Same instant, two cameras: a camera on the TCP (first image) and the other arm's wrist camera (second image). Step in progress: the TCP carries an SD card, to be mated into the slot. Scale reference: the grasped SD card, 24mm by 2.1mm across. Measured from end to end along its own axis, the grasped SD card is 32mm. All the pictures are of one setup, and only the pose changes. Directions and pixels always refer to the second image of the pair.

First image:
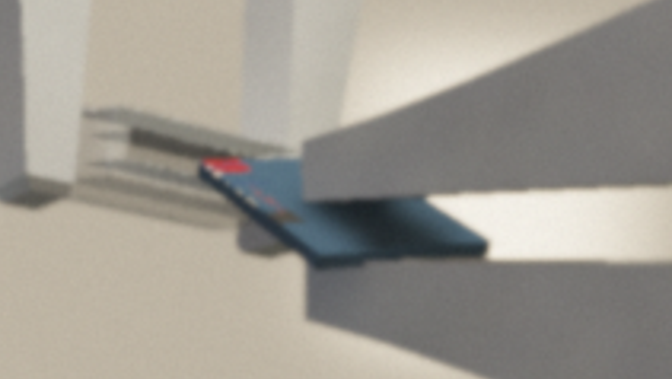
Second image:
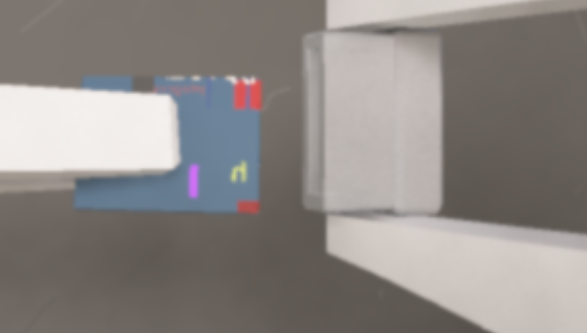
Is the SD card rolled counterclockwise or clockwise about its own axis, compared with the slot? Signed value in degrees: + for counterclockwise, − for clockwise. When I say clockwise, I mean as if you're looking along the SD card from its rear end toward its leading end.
14
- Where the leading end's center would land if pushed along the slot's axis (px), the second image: (313, 145)
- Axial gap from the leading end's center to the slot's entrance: 10.4 mm

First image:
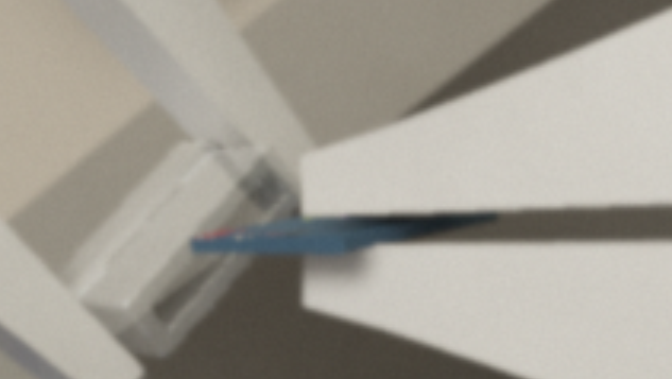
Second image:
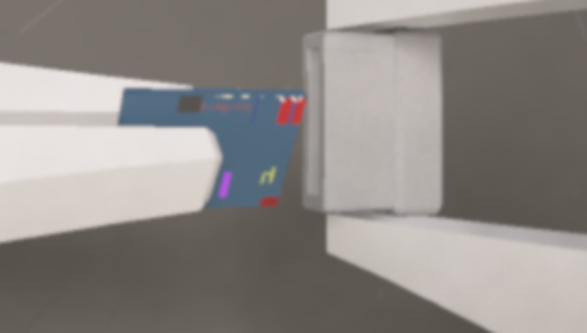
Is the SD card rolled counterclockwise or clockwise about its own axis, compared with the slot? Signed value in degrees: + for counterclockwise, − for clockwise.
-34
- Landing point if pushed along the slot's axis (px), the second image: (309, 149)
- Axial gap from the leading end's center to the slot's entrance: 3.9 mm

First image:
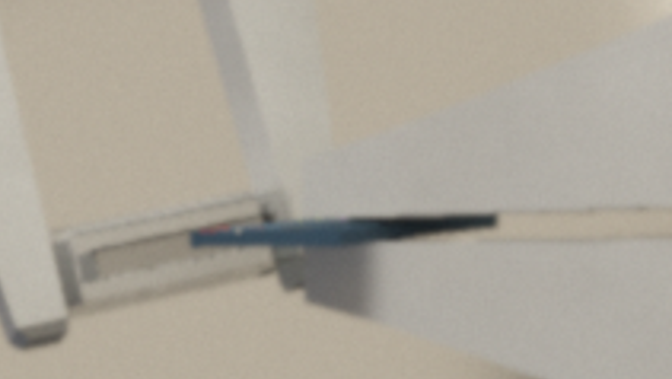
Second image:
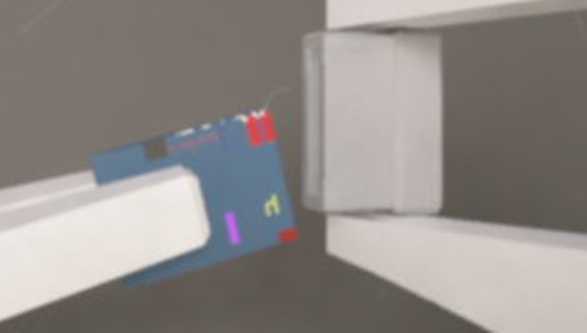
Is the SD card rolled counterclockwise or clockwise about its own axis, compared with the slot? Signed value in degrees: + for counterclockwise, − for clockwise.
-5
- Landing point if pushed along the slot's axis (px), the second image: (312, 172)
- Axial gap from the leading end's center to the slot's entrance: 5.9 mm

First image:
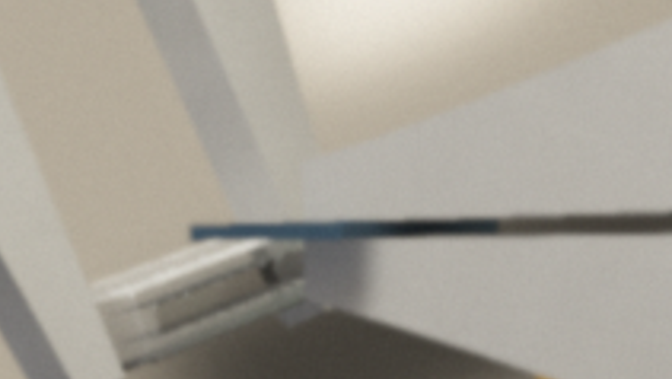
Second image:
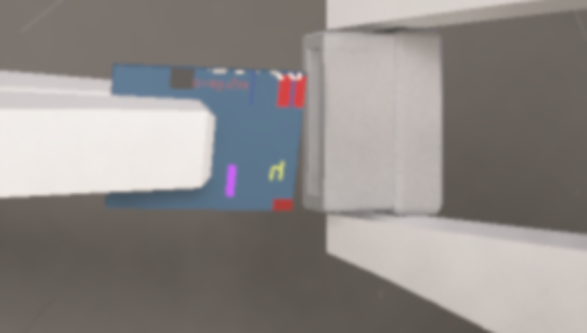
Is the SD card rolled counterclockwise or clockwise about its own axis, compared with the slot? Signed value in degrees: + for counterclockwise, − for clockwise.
-16
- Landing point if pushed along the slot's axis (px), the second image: (329, 141)
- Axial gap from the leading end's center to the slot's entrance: 6.0 mm

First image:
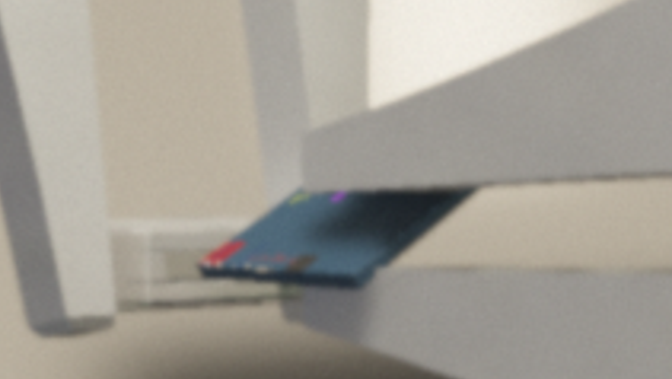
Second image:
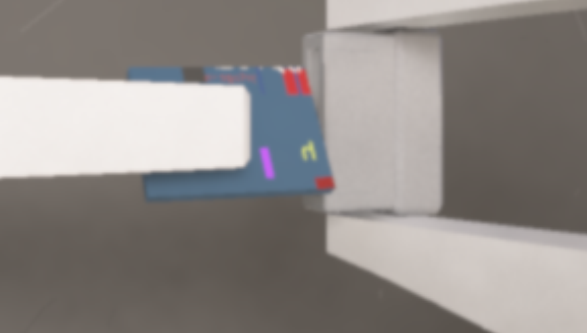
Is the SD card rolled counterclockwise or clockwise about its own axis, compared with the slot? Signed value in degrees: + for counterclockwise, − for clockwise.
31
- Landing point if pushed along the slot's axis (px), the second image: (327, 128)
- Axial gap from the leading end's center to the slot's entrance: 1.7 mm
